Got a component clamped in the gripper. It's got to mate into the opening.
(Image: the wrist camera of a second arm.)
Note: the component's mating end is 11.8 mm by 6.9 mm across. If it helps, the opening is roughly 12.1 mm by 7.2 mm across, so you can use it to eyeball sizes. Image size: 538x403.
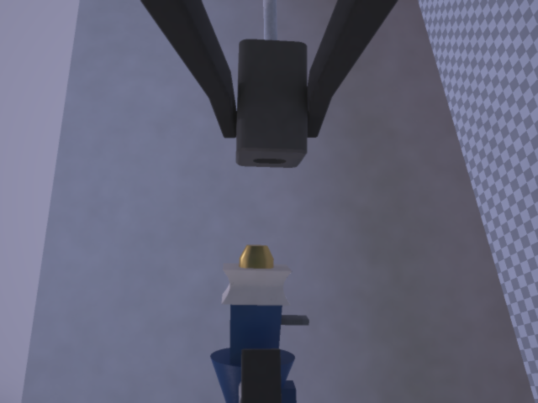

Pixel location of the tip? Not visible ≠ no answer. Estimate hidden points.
(257, 245)
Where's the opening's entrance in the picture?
(269, 161)
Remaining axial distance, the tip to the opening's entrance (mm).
30.7 mm
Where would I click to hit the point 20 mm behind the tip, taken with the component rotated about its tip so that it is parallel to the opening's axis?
(256, 305)
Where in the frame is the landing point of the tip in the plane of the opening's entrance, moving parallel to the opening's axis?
(258, 157)
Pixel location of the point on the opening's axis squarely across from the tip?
(268, 246)
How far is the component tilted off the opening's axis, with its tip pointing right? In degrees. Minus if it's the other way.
1.3
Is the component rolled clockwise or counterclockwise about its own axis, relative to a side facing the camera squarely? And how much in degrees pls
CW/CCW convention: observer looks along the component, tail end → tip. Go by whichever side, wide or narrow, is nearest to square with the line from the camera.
3.5 degrees clockwise
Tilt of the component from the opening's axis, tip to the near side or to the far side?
near side
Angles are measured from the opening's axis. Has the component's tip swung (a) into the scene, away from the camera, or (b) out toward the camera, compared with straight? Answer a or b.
b
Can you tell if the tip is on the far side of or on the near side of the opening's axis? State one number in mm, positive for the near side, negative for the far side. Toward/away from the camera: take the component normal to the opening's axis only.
5.0
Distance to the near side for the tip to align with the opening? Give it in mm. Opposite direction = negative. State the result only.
-5.0
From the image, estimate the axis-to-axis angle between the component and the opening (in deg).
8.6
